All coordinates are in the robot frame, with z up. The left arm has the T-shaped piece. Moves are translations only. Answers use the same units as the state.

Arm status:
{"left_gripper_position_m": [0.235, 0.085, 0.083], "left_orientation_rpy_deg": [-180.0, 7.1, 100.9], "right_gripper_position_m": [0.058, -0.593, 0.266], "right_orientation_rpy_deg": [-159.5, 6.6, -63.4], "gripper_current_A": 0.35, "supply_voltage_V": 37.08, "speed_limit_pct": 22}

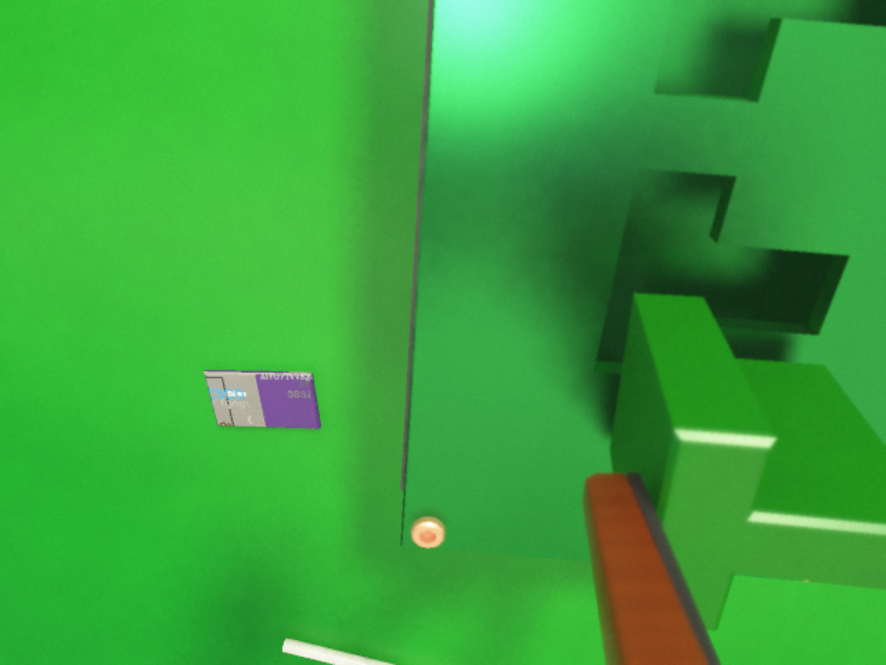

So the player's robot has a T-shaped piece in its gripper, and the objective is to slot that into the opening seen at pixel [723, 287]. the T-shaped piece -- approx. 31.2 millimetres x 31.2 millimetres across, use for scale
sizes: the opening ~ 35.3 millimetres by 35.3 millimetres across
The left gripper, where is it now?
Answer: [0.235, 0.085, 0.083]
